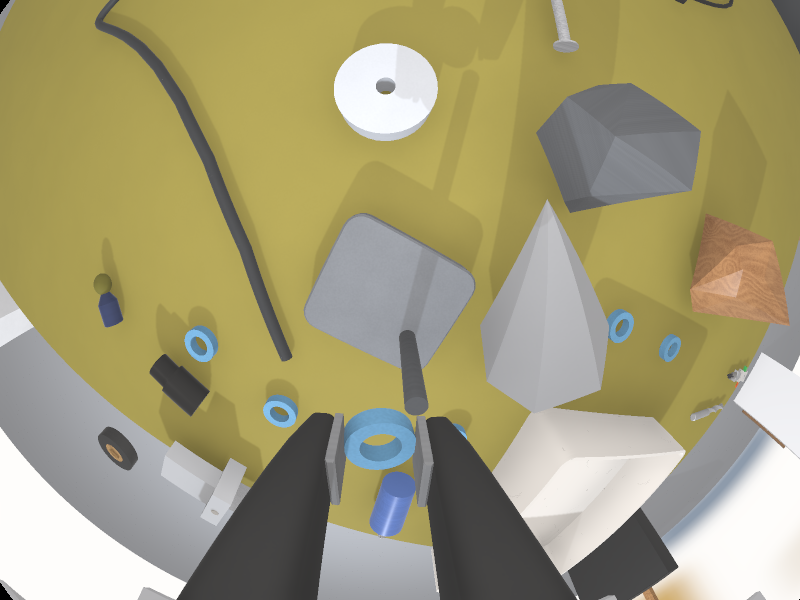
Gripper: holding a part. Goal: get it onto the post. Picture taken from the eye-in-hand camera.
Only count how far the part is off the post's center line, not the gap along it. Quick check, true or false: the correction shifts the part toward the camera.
True
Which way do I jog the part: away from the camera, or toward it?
toward
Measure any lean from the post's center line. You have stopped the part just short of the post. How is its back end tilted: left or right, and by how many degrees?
Right, 7°
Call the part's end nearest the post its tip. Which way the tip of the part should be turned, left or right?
It should be turned to the right.
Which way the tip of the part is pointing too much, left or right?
It points too much to the left.
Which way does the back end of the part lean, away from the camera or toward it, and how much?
Away from the camera, 3 degrees.
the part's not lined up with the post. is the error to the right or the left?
to the left
